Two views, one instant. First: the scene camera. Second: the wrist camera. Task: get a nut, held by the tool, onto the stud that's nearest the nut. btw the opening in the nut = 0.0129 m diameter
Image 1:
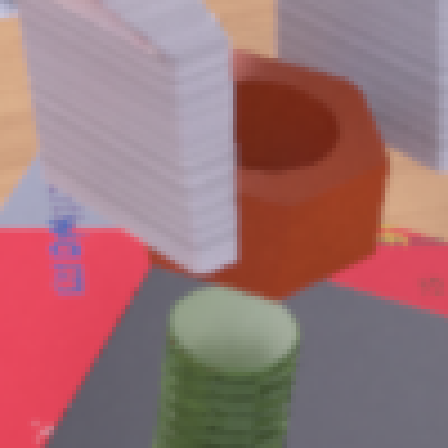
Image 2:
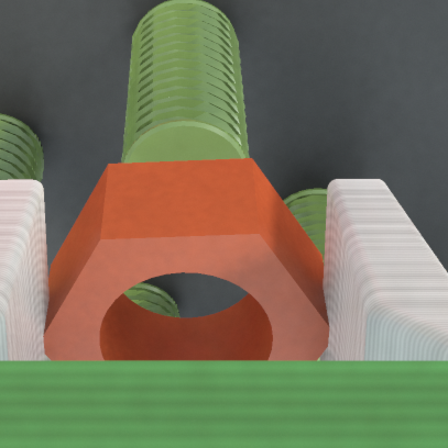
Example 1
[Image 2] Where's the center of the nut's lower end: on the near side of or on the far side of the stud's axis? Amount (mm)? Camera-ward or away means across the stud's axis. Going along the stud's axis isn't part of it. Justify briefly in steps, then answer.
Image 2: leading end at (185, 257), stud at (185, 177)
Image 1: leading end at (249, 220), stud at (234, 326)
Let g be the gap along the axis, d the offset away from image 2's camera, and s the offset to the right in image 2
s ≈ 0.0 mm
In image 2 it looks 6.6 mm out along the axis: 0.55 g + 0.84 d = 6.6
In image 1 it looks 9.0 mm out along the axis: 0.77 g - 0.46 d + 0.45 s = 9.0
Solving: g = 11.8 mm, d = 0.1 mm
Final answer: 0.1 mm to the far side
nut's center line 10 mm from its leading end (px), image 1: (261, 126)
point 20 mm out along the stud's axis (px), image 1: (258, 143)
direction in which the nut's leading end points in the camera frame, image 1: [-0.04, 0.83, 0.56]
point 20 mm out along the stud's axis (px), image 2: (185, 321)
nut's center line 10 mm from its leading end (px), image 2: (185, 339)
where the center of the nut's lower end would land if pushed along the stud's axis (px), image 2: (185, 178)
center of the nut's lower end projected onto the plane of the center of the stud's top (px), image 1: (235, 326)
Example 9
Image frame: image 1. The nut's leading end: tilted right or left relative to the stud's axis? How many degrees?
0 deg
